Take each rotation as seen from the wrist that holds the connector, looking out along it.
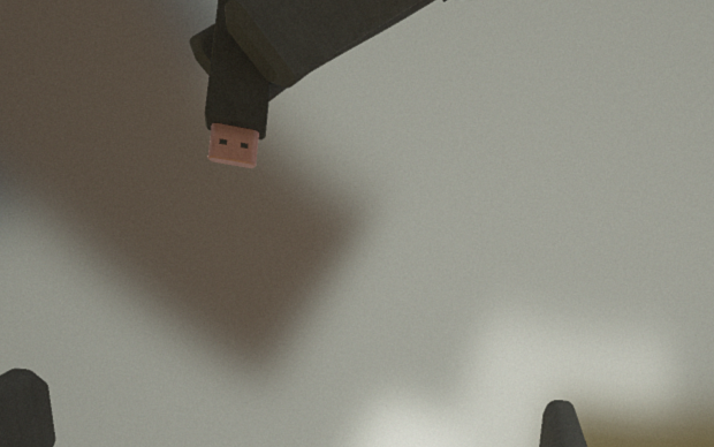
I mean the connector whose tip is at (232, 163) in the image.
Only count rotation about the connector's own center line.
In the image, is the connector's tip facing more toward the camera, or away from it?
Toward
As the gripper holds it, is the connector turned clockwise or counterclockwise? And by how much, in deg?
Clockwise, 26 degrees
